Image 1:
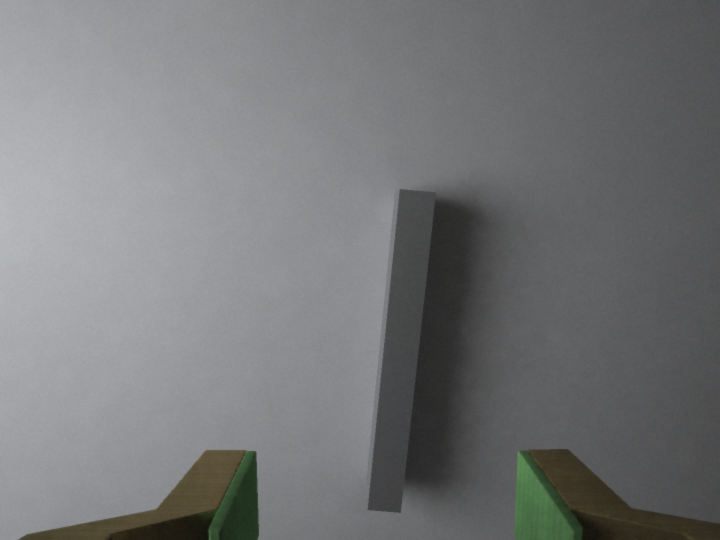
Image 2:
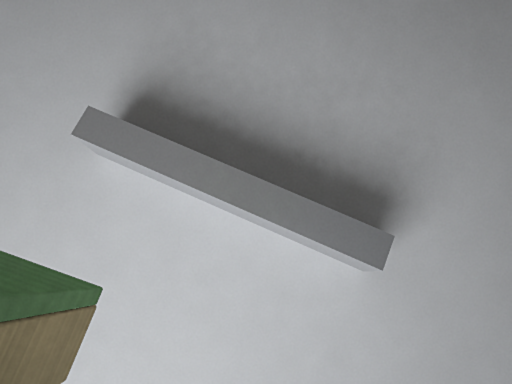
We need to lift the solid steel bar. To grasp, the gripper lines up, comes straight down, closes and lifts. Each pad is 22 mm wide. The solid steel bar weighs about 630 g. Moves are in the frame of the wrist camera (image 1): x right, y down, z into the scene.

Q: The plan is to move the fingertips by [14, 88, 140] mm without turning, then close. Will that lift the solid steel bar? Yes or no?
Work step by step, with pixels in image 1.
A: Open fingertips: [341, 523] and [451, 523]
Their height above the table: 11 mm
Way in: clear.
Between the pads: nothing. They close 8 mm to the side of it.
Answer: No

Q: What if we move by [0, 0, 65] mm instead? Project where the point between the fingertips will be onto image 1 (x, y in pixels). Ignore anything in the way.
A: [376, 407]

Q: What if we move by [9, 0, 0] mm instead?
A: [425, 492]

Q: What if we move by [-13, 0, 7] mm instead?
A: [336, 478]

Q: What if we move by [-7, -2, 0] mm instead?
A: [357, 483]

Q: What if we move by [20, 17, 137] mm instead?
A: [408, 398]

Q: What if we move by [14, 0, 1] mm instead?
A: [443, 489]

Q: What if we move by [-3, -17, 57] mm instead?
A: [368, 367]
